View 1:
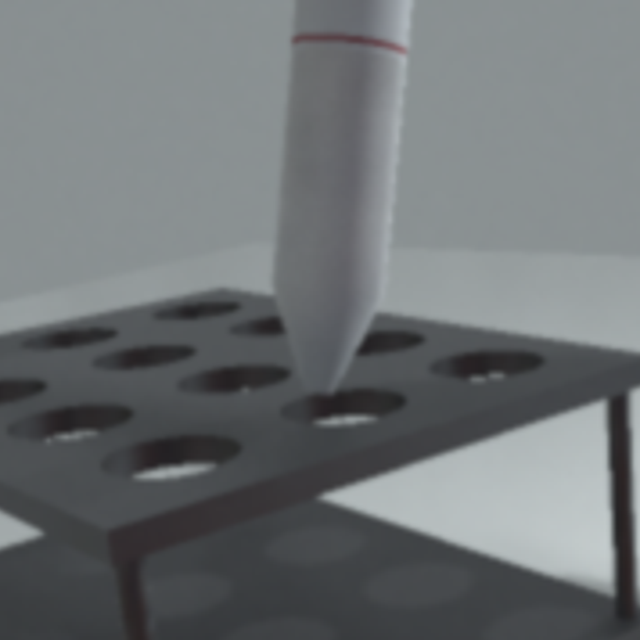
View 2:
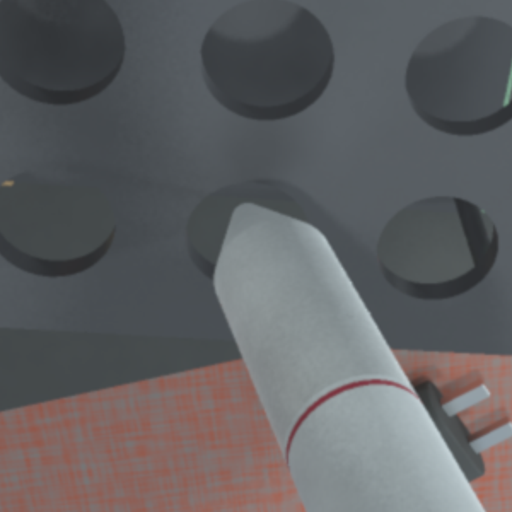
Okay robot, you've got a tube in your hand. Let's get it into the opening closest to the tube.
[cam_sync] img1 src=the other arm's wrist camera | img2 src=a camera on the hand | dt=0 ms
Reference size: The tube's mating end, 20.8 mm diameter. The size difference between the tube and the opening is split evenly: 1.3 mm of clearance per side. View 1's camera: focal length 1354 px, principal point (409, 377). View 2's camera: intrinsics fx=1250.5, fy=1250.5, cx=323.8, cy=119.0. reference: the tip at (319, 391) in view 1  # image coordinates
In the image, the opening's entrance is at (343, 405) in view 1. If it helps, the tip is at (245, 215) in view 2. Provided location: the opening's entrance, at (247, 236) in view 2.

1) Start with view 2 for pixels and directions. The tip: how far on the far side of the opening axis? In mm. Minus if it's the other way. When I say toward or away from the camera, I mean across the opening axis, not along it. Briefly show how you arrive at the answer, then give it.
View 2: tip at (245, 215), opening at (247, 236)
View 1: tip at (319, 391), opening at (343, 405)
Let g be the gap along the axis, d the offset away from view 2's camera, and s the offset to the right in view 2
s ≈ -0.2 mm
In view 2 it looks -3.9 mm out along the axis: 0.54 g + 0.84 d = -3.9
In view 1 it looks 3.0 mm out along the axis: 0.97 g - 0.19 d + 0.18 s = 3.0
Solving: g = 2.0 mm, d = -5.9 mm
Answer: -5.9
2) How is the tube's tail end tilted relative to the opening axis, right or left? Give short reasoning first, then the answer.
Tip at (245, 215)
50 mm back along its center line: (330, 386)
If it were straight, that would be at (250, 392)
The difference has a component of 80.4 px right
At about 6.74 px/mm, that's 80.4 / 6.74 = 11.9 mm
Its tail end leans asin(11.9 / 50) = 14° that way, so its tip points left
Answer: Right
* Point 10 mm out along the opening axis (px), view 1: (338, 352)
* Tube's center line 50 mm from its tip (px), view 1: (343, 118)
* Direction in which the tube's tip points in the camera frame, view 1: [-0.09, 0.99, 0.08]
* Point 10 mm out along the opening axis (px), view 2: (248, 266)
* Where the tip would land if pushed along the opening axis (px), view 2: (245, 209)
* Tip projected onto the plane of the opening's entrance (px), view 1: (320, 402)
